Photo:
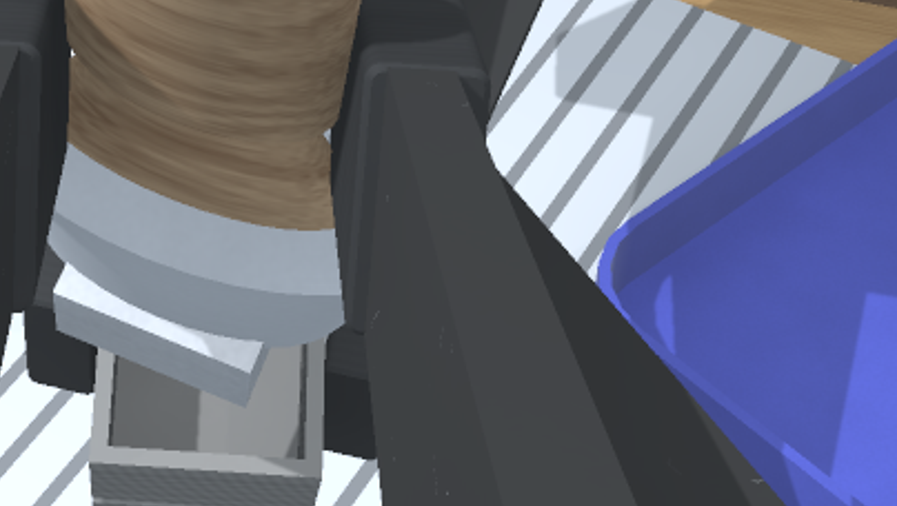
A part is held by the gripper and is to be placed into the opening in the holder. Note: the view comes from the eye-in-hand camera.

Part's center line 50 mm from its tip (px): [200, 82]
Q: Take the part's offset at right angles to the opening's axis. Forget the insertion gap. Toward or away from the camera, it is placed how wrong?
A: Too far away from the camera
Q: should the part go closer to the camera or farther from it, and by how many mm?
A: closer to the camera, 1.1 mm
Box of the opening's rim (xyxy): [107, 262, 309, 459]
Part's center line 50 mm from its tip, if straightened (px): [200, 82]
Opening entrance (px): [210, 358]
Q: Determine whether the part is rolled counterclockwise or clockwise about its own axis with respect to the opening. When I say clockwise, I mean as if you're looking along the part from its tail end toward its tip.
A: Clockwise
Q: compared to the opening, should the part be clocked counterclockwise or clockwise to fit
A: counterclockwise
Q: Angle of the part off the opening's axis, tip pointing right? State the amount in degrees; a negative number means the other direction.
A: 0
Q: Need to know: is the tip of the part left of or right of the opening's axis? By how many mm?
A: Left, 2.8 mm
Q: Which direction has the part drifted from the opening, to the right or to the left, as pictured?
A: It has drifted to the left.
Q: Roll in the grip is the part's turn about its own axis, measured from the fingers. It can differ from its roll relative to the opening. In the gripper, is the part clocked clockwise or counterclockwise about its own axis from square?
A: Clockwise
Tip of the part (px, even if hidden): [188, 299]
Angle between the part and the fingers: 47°
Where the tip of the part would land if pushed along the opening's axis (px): [185, 346]
